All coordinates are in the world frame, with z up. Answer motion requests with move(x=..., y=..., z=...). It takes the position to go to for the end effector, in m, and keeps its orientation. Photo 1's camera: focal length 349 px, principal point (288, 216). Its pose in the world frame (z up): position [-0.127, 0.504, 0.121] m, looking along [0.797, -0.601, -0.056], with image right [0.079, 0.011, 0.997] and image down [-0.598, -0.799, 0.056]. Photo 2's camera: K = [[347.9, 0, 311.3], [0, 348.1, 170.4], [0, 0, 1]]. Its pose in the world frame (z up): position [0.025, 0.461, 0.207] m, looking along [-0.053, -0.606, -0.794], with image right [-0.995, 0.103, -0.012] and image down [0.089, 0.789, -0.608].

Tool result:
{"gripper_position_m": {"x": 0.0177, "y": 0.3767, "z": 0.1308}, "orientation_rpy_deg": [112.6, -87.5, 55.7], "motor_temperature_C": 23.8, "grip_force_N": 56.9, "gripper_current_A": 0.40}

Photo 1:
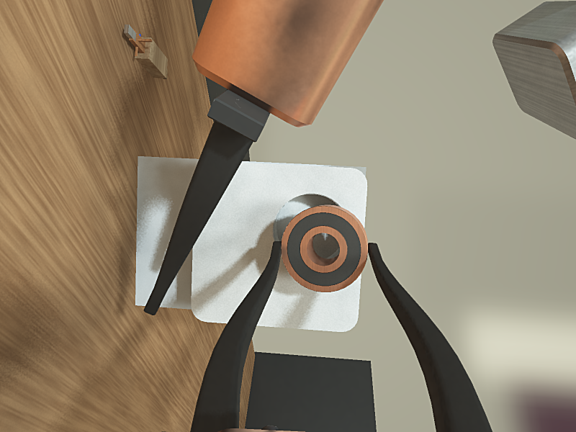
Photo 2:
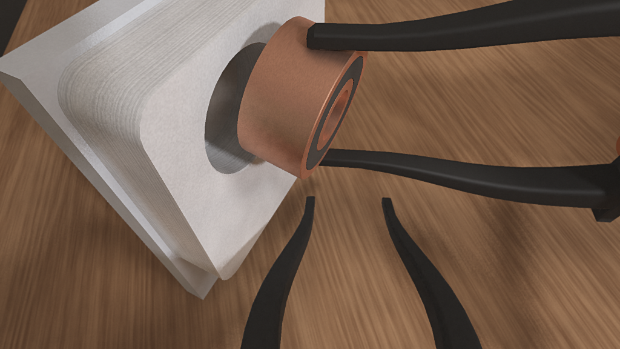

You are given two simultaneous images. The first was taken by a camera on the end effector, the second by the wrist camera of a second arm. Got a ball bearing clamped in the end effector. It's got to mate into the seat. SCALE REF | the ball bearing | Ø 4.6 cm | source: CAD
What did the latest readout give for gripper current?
0.40 A
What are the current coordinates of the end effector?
{"x": 0.0177, "y": 0.3767, "z": 0.1308}
